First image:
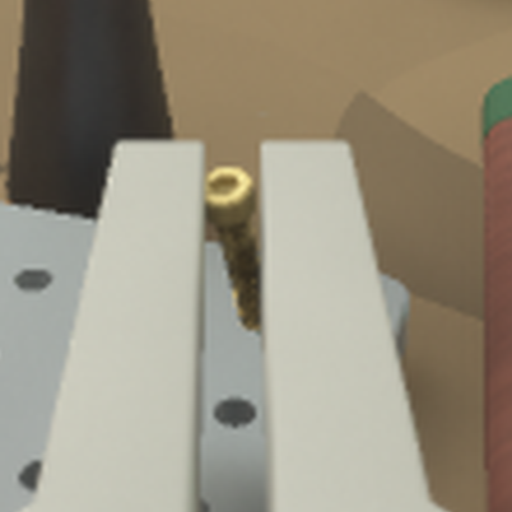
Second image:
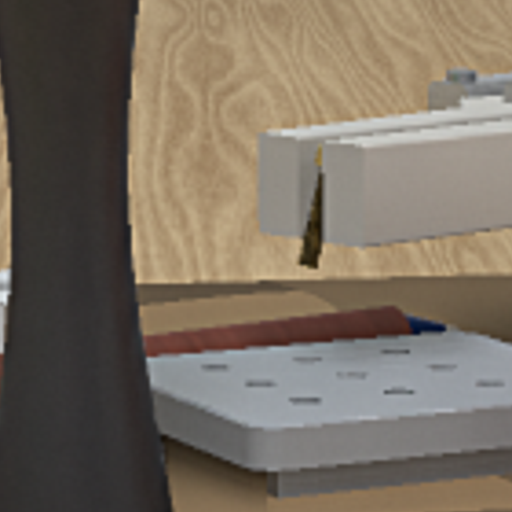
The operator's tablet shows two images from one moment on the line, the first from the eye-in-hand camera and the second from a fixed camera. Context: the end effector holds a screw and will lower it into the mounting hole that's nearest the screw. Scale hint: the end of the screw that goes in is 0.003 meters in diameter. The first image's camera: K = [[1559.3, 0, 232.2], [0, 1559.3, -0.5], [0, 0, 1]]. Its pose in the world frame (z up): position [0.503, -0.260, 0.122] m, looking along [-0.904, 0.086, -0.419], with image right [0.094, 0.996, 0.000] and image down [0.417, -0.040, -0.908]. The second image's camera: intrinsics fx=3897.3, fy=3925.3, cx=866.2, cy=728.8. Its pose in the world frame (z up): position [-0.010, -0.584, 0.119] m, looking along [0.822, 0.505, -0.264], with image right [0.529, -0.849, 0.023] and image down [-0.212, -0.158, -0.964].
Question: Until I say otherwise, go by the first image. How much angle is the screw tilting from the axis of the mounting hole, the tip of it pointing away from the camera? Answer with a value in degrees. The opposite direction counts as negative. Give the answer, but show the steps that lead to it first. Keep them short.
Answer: If it were straight, the screw would be seen about 54° from end-on
It's seen about 44° from end-on
Its upper end leans 54 - 44 = 10° closer to the camera, so its tip points farther from the camera
Answer: +10
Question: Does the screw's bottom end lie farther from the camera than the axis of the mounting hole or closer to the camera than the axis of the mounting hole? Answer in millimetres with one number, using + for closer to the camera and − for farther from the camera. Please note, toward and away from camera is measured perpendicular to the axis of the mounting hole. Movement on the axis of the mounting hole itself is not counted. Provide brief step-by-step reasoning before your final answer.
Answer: The first image: tip at (256, 319), mounting hole at (234, 412)
The second image: tip at (306, 266), mounting hole at (306, 359)
Let g be the gap along the axis, d the offset away from the first image's camera, and s the offset to the right in the first image
s ≈ 1.9 mm
In the first image it looks 7.9 mm out along the axis: 0.77 g + 0.64 d - 0.01 s = 7.9
In the second image it looks 12.3 mm out along the axis: 0.98 g - 0.12 d + 0.12 s = 12.3
Solving: g = 12.1 mm, d = -2.1 mm
Answer: +2.1
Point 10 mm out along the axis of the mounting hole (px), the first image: (234, 323)
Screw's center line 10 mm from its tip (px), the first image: (236, 237)
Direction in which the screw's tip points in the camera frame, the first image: [0.17, 0.80, 0.57]
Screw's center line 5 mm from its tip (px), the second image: (316, 229)
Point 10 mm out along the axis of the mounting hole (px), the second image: (305, 284)
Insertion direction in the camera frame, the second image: [-0.02, 0.96, 0.26]
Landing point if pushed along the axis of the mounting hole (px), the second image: (308, 355)
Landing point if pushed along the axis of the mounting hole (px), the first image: (255, 428)
